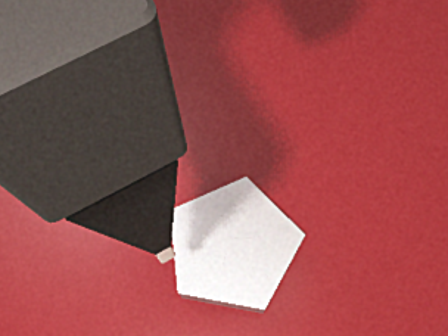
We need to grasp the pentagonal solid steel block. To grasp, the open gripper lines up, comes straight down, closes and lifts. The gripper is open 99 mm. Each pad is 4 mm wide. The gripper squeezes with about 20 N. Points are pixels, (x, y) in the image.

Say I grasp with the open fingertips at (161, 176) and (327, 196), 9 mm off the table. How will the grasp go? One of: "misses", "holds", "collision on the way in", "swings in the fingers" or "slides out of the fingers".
slides out of the fingers
